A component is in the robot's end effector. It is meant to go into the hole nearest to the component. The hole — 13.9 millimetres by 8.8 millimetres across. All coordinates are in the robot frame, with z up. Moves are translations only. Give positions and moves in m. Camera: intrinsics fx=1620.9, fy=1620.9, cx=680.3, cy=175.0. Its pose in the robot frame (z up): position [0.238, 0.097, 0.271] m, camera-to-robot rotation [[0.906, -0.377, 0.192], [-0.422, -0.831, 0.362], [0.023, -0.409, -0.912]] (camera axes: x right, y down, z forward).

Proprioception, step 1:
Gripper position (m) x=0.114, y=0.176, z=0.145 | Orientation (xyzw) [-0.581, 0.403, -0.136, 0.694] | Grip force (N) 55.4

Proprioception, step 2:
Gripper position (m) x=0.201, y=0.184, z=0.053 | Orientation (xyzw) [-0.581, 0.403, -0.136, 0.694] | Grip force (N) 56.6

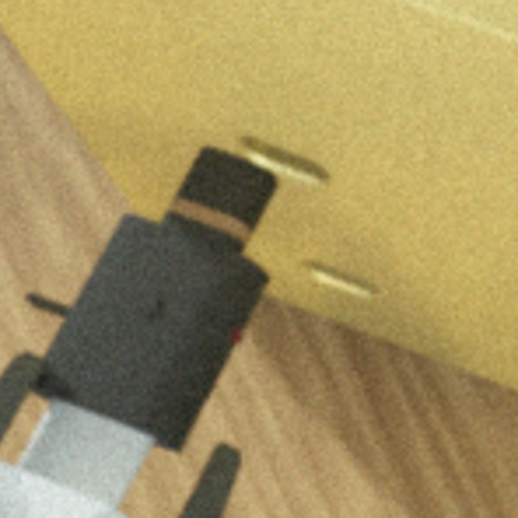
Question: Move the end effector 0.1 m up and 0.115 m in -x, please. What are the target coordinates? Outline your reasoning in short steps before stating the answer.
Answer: Now at x=0.201, y=0.184, z=0.053
Move by x=-0.115, y=0.000, z=0.100
x: 0.201 - 0.115 = 0.086
y: 0.184 + 0.000 = 0.184
z: 0.053 + 0.100 = 0.153
So: x=0.086, y=0.184, z=0.153
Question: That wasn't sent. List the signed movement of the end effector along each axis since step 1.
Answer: x=0.087, y=0.008, z=-0.092
